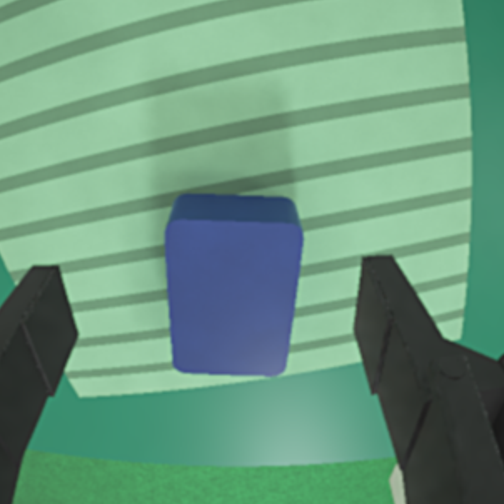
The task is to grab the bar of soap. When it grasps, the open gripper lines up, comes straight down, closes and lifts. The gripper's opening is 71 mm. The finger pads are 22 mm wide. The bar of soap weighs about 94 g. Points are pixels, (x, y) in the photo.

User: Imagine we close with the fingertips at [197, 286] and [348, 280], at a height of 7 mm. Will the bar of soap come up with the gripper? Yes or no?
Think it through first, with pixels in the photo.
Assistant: Way in: a finger hits the bar of soap at [191, 288].
Answer: No
